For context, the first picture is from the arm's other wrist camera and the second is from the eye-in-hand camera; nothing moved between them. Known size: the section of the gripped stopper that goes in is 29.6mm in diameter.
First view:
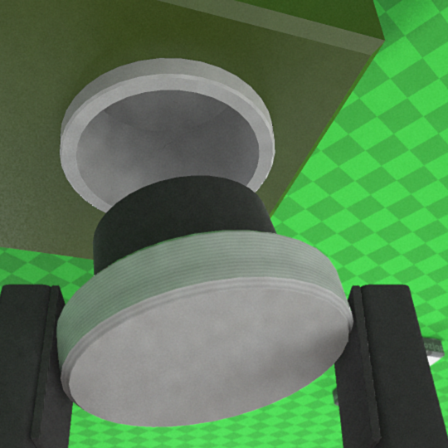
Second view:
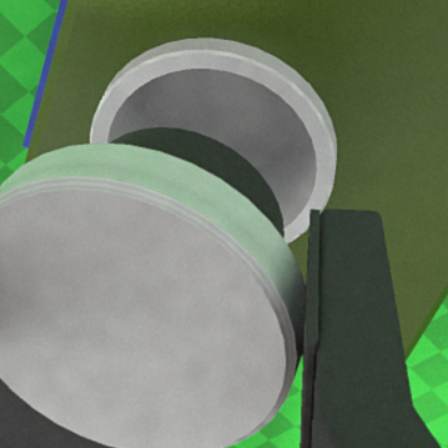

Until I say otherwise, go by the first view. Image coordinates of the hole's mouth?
[168, 161]
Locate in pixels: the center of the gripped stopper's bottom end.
[181, 236]
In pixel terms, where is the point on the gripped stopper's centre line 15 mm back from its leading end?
[200, 317]
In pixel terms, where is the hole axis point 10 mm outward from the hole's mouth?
[170, 207]
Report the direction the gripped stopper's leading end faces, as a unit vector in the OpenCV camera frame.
[-0.20, -0.83, 0.51]
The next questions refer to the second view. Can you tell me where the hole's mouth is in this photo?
[211, 163]
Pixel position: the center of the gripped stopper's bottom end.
[182, 218]
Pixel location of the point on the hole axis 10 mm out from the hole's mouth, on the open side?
[199, 202]
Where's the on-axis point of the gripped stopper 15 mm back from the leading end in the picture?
[143, 288]
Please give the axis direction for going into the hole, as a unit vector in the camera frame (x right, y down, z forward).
[0.09, -0.58, 0.81]
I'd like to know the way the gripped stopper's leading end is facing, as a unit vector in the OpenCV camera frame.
[0.23, -0.57, 0.79]
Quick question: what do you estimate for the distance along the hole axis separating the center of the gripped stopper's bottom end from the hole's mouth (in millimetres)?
15
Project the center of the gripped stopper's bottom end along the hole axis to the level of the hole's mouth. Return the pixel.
[201, 157]
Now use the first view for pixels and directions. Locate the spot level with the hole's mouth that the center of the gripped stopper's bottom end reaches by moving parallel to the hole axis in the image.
[177, 164]
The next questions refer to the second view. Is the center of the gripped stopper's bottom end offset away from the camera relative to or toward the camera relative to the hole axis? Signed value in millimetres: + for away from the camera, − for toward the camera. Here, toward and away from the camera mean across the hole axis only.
0
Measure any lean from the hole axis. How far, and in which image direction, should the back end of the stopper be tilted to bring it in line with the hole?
8° to the right
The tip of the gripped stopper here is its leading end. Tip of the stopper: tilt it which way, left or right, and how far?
8° to the left
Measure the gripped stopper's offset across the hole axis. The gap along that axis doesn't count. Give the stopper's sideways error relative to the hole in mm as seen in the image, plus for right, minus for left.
-2 mm
